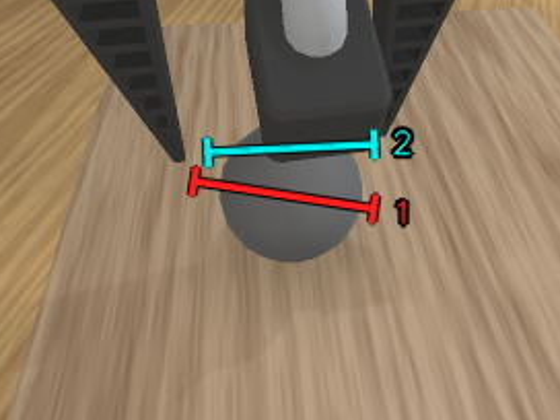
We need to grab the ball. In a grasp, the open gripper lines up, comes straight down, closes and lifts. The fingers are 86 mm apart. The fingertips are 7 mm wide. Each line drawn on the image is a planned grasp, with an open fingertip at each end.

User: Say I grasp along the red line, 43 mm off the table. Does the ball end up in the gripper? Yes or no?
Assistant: Yes
